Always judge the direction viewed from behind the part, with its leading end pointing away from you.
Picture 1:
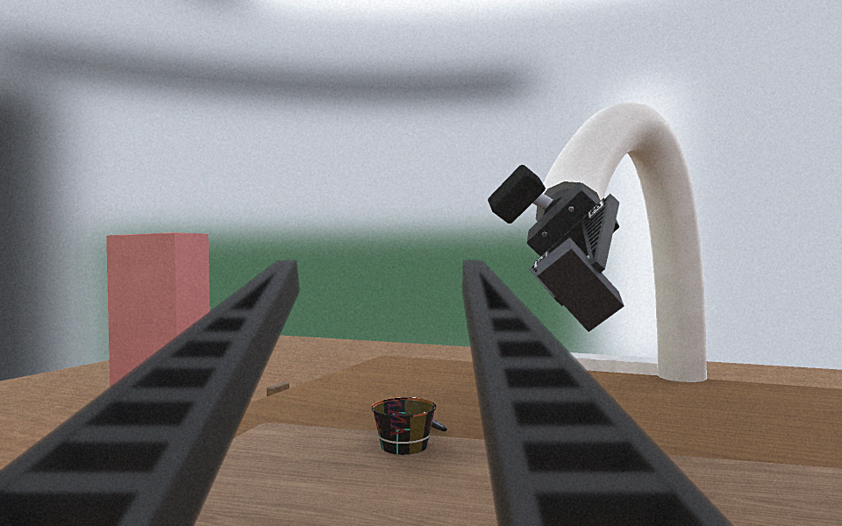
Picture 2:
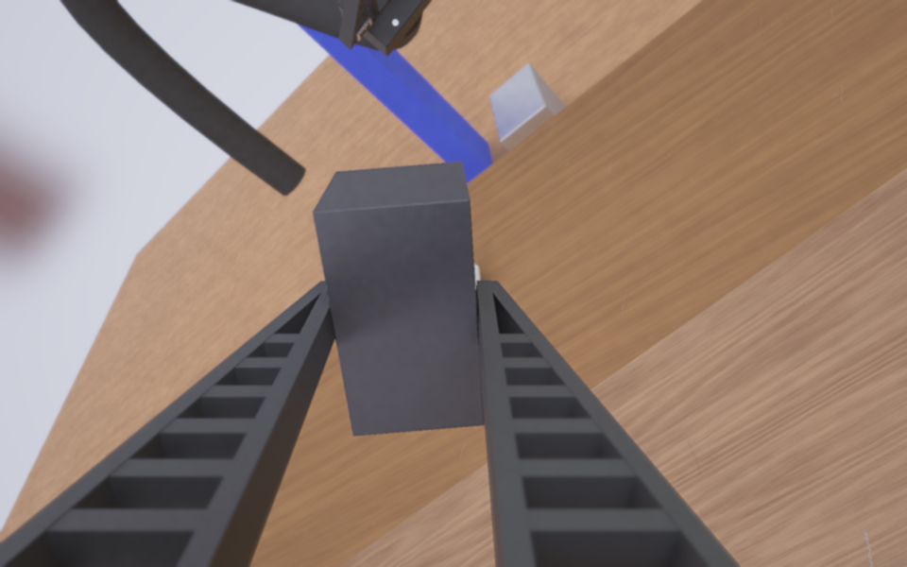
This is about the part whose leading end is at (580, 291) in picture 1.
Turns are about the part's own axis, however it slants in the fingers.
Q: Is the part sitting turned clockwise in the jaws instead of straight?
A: no

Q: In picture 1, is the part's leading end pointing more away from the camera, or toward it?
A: toward
